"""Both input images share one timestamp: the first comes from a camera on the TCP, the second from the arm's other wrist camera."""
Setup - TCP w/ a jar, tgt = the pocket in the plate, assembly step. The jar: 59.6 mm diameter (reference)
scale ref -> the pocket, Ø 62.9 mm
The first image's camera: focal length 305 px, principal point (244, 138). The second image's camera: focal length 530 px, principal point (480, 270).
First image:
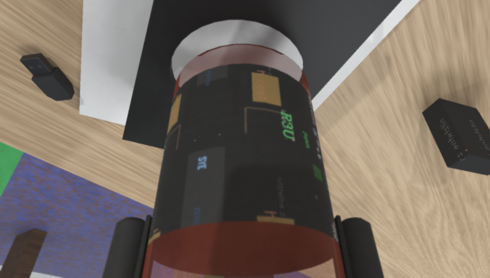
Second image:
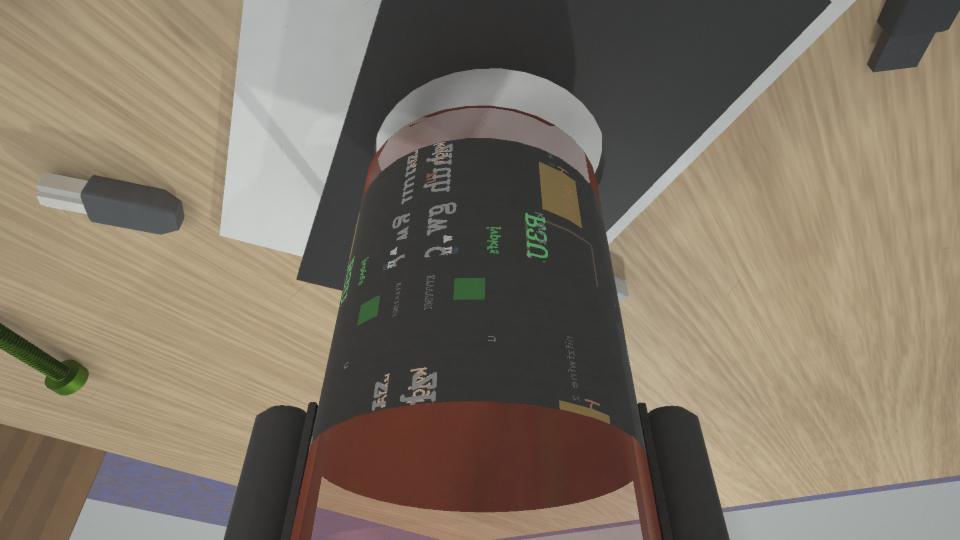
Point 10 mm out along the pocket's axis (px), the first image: (237, 95)
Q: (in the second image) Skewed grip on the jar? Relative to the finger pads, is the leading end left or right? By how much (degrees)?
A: Right, 1°
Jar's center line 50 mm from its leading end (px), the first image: (242, 197)
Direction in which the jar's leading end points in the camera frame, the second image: [0.01, -0.79, 0.62]
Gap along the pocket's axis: 10.2 mm
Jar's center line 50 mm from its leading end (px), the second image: (478, 370)
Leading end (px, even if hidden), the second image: (481, 198)
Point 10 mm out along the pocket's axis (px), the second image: (489, 198)
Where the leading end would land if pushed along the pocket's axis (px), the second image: (481, 171)
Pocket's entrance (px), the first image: (237, 80)
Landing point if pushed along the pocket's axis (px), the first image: (242, 80)
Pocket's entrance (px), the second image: (489, 172)
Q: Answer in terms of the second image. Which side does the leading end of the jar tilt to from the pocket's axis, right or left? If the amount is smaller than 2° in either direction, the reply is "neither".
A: neither
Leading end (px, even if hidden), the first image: (241, 95)
